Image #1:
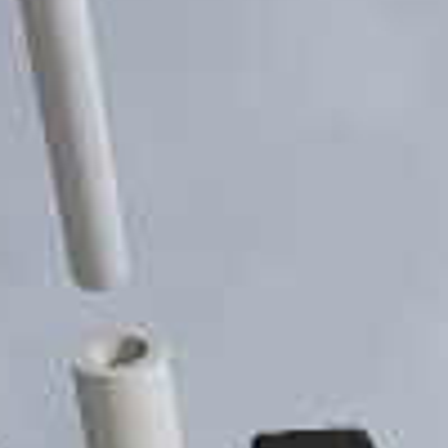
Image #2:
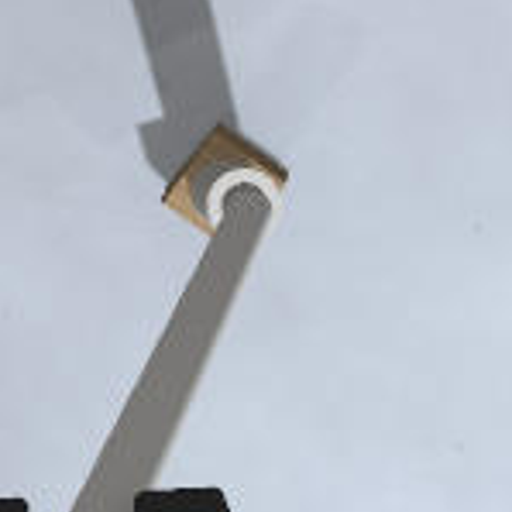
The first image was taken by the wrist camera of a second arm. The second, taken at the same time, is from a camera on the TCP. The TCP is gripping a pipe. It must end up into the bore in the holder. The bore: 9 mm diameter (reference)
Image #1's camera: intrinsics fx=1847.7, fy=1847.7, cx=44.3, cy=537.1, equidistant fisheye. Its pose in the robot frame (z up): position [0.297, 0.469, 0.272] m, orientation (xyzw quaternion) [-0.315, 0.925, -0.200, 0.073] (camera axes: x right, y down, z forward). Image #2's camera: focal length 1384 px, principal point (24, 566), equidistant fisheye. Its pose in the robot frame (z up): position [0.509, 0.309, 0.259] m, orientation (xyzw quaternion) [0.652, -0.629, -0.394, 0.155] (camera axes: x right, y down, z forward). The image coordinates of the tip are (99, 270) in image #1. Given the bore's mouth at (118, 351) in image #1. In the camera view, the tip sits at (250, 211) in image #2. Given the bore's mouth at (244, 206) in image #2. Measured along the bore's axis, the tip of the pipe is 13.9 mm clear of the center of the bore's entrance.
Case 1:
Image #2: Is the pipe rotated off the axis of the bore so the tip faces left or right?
right
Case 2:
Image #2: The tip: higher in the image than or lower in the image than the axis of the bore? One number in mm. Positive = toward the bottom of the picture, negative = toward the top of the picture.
-0.2
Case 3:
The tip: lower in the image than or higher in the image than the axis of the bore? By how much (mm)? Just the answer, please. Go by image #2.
higher, 0.2 mm
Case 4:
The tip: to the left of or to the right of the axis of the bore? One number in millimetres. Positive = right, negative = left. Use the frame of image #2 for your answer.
-0.8
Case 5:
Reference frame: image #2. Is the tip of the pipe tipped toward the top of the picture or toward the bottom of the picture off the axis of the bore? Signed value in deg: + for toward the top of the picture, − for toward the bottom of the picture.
+16
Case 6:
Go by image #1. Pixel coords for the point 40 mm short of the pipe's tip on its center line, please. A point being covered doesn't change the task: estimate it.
(64, 66)
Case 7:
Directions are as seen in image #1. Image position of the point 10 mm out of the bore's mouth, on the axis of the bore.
(108, 291)
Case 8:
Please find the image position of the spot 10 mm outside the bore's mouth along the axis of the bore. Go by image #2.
(251, 210)
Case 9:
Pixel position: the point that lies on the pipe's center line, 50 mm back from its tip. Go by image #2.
(196, 327)
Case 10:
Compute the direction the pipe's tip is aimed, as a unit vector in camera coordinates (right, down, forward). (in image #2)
[0.30, -0.56, 0.77]
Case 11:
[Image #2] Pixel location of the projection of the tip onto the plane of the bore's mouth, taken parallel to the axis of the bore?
(240, 204)
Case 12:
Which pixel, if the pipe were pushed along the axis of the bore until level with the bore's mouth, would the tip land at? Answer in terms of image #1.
(113, 353)
